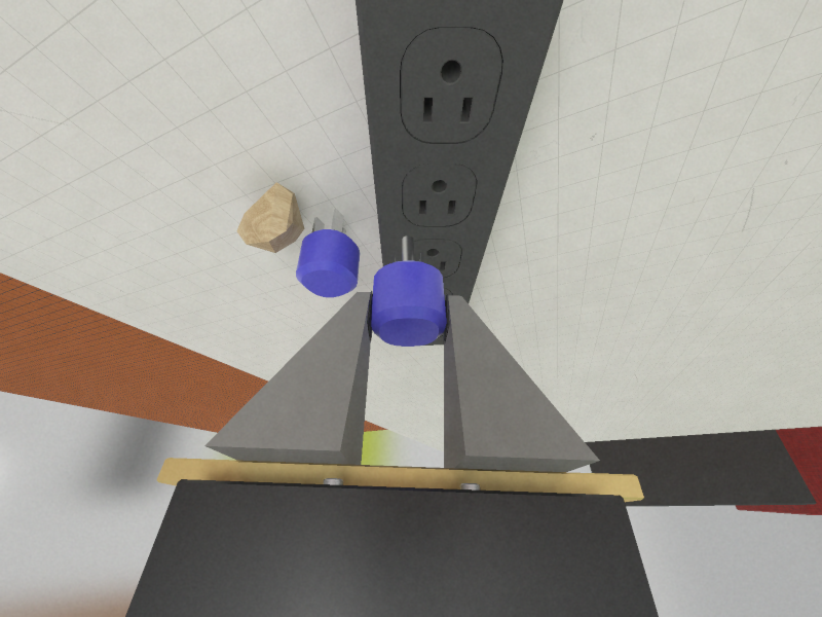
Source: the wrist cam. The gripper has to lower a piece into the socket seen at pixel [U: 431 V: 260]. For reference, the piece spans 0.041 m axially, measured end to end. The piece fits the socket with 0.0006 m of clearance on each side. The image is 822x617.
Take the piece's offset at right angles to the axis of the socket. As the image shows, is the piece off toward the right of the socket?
No

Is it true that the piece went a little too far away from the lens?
No

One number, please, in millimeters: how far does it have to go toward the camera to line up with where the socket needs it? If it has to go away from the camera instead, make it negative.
-29.6 mm
